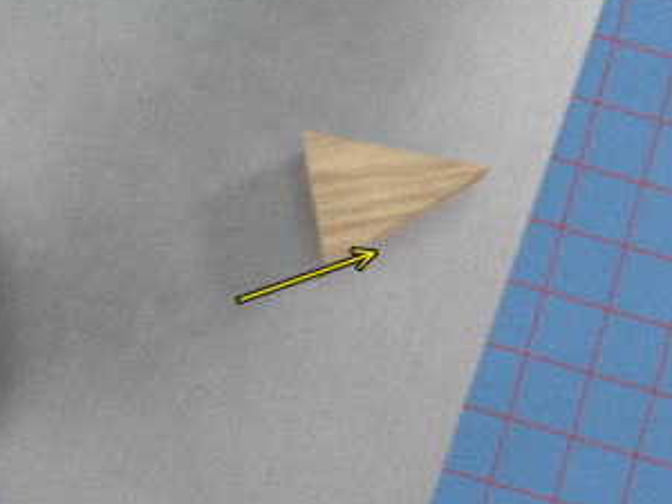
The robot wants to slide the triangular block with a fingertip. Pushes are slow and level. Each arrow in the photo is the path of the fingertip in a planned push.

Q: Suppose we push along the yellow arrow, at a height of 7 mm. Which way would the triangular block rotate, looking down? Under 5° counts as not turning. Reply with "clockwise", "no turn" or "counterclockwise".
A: counterclockwise
